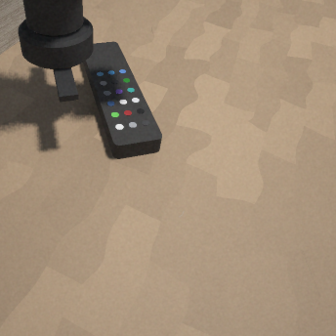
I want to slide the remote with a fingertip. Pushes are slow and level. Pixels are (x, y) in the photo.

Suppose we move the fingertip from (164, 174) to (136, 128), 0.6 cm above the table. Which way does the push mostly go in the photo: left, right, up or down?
up

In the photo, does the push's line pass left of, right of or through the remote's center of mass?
Through it

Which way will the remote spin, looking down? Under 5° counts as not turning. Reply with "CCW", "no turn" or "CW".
no turn
